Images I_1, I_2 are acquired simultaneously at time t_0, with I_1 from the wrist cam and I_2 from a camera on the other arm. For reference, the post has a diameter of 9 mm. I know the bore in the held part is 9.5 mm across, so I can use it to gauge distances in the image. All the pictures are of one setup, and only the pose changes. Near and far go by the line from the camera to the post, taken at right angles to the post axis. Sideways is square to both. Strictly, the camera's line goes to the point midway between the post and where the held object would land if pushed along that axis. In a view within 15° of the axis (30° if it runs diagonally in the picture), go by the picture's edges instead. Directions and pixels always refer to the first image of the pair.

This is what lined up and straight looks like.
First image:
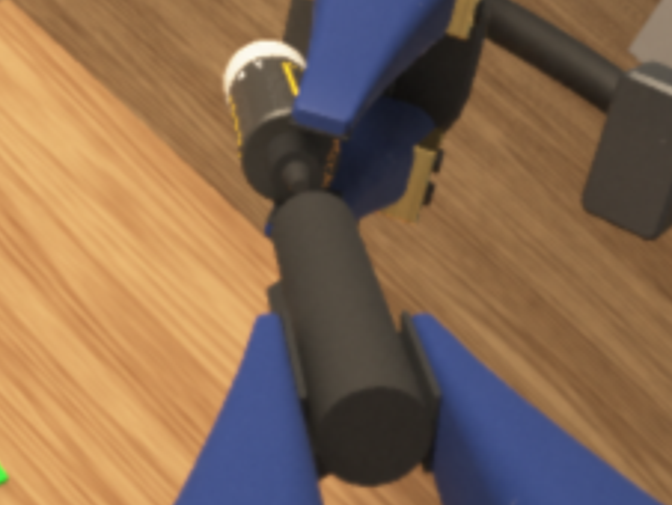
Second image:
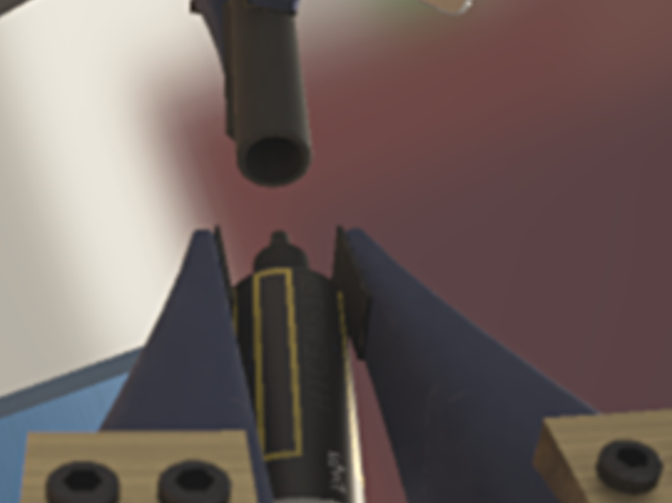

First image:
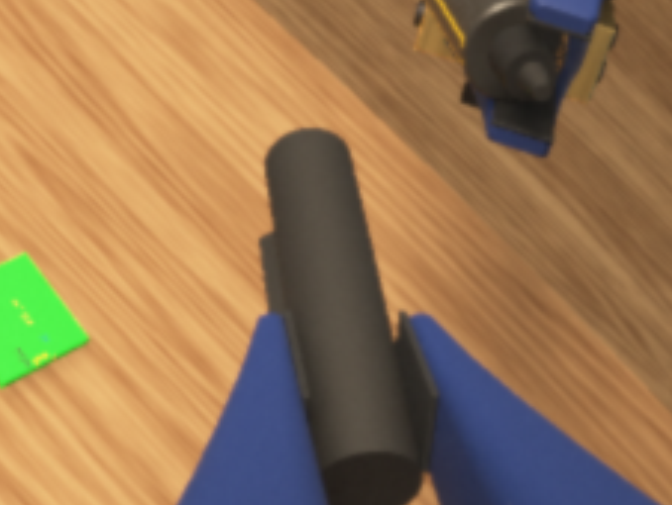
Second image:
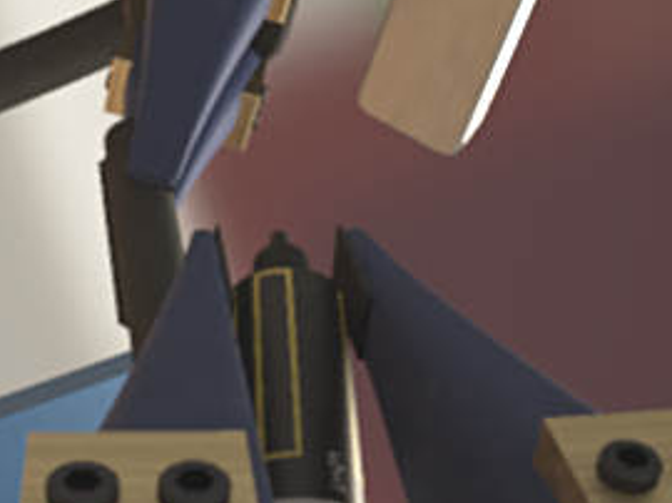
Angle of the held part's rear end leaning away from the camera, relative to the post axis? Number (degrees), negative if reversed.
8.9
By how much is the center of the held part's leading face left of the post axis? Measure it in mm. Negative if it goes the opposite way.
34.0
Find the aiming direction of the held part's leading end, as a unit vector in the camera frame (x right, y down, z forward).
[0.01, -0.66, 0.75]

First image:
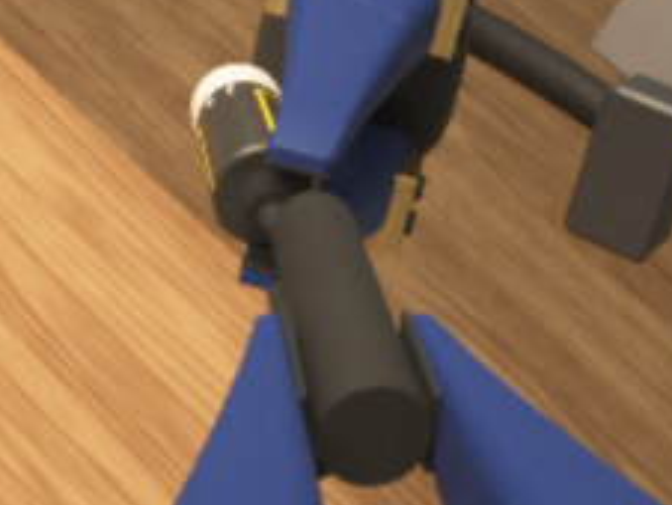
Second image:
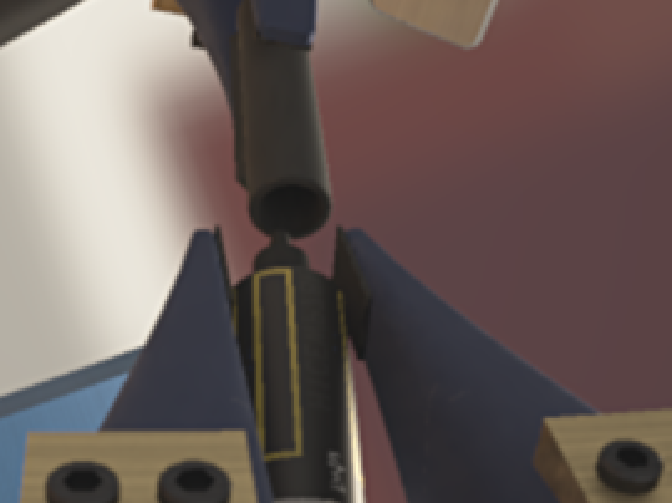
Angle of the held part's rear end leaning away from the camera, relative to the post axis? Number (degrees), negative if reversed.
-0.7
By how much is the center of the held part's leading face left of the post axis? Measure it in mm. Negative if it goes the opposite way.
-4.9
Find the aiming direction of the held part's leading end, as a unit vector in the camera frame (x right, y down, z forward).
[0.04, -0.39, 0.92]

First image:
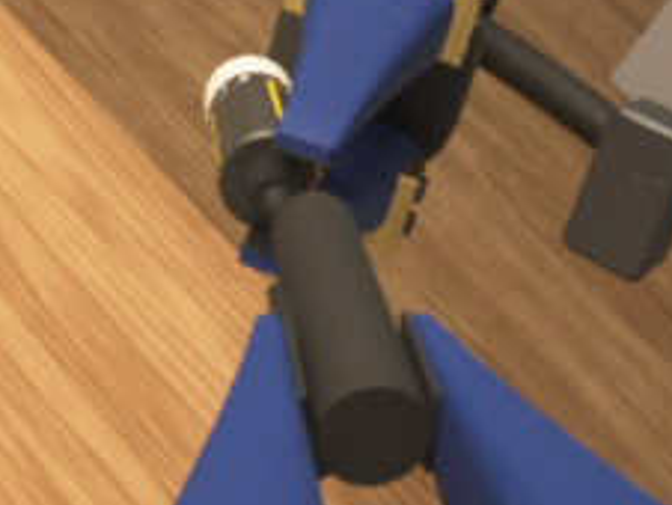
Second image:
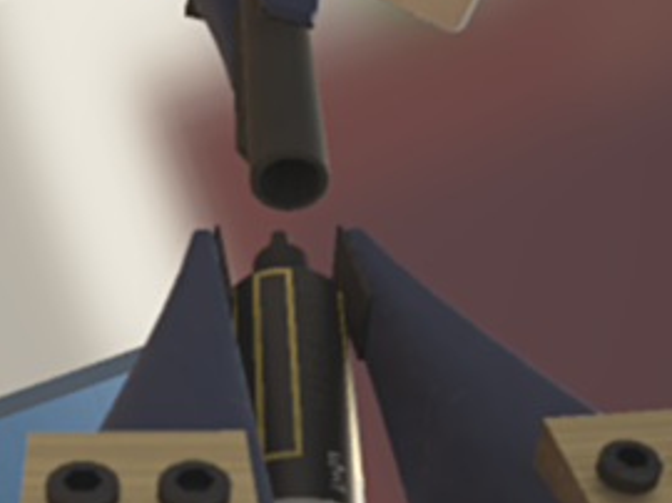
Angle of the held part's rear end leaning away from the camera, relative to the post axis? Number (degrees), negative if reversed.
0.0
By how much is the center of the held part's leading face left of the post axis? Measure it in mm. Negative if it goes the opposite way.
-4.2
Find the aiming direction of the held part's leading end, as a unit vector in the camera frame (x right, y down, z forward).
[0.04, -0.39, 0.92]

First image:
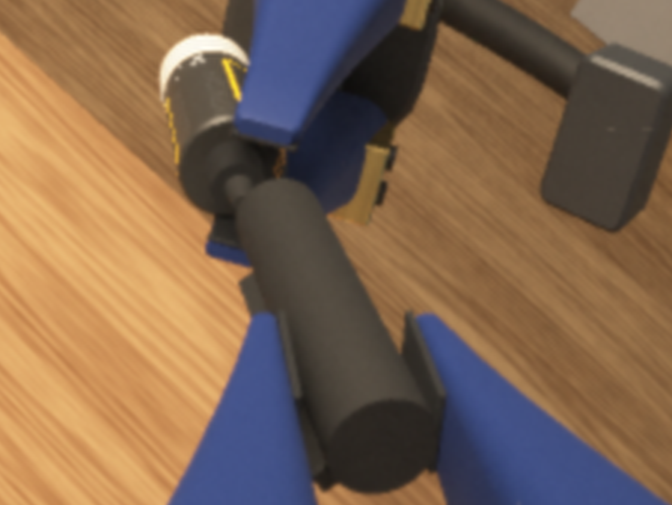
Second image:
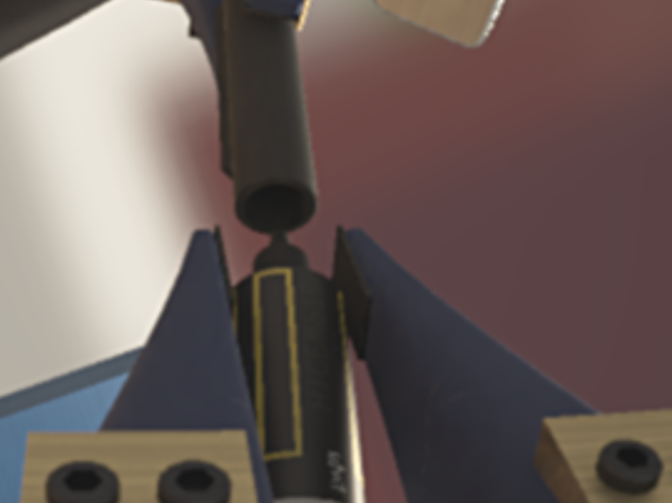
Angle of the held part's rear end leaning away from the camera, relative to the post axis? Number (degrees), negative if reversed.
3.1
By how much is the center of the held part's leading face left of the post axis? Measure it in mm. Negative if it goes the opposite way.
-4.1
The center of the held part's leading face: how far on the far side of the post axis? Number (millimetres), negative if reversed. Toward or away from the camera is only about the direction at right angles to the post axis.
3.3
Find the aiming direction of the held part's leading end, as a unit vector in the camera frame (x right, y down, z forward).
[-0.07, -0.44, 0.89]

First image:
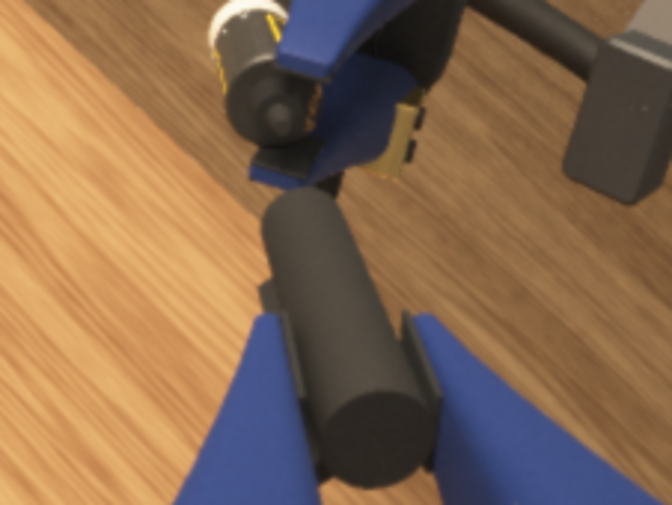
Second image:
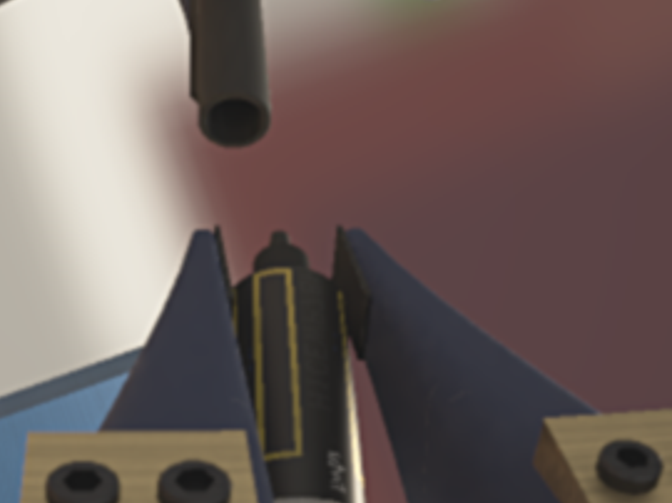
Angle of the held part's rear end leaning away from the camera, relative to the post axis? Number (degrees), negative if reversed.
1.3
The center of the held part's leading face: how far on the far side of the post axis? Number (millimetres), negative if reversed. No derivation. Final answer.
6.3
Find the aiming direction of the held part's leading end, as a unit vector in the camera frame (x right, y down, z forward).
[0.01, -0.41, 0.91]
